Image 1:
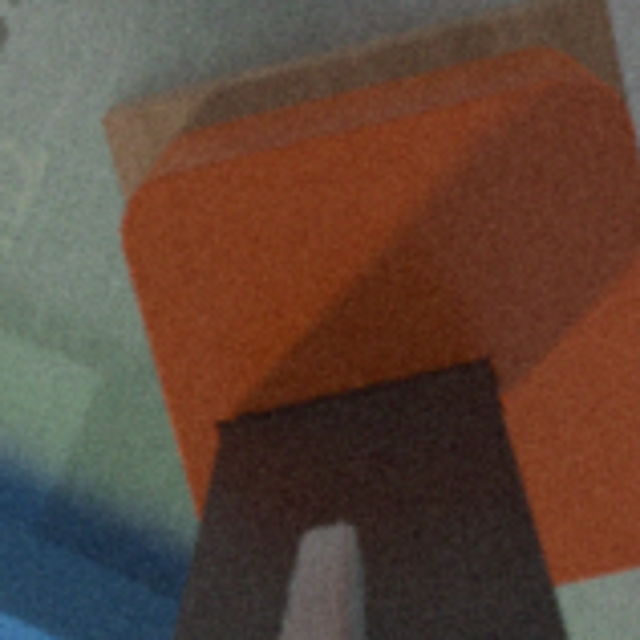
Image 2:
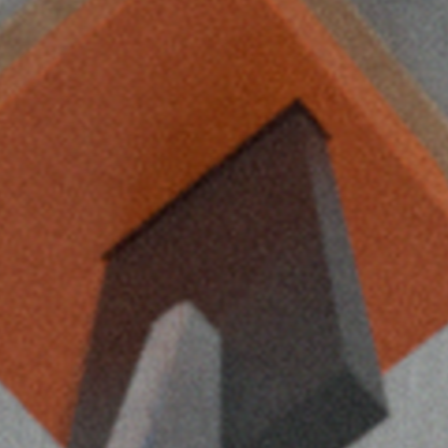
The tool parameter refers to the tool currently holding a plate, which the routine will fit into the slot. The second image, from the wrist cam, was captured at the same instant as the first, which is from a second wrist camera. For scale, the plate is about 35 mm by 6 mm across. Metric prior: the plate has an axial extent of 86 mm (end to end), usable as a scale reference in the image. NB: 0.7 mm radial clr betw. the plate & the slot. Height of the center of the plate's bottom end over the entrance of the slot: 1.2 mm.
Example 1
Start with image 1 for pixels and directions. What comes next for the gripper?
It's lined up and straight, so push it straight in.
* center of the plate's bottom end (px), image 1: (360, 416)
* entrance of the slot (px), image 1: (360, 416)
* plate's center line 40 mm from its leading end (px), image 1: (362, 531)
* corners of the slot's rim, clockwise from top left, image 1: (215, 421), (492, 356), (505, 411), (230, 475)
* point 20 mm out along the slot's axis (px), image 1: (361, 467)
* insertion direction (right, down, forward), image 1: [0.00, -0.25, 0.97]
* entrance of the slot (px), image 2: (213, 199)
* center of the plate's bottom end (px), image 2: (215, 204)
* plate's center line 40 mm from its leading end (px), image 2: (213, 311)
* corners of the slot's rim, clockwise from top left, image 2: (97, 258), (298, 98), (332, 138), (132, 297)
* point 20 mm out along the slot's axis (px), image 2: (213, 247)
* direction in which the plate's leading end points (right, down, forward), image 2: [0.00, -0.25, 0.97]
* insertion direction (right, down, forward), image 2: [0.00, -0.25, 0.97]
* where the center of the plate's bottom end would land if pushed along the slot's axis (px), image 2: (215, 201)
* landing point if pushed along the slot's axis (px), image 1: (360, 413)
